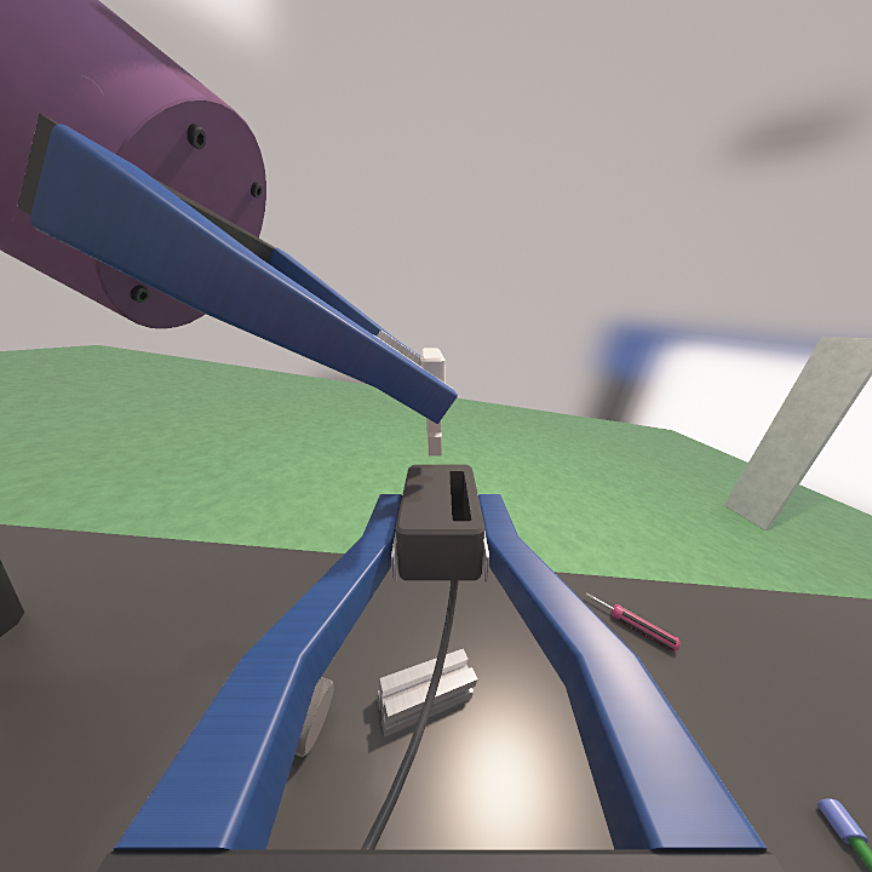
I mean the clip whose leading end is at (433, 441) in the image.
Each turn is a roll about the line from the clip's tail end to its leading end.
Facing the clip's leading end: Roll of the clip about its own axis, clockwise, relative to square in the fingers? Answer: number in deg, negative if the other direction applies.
-4
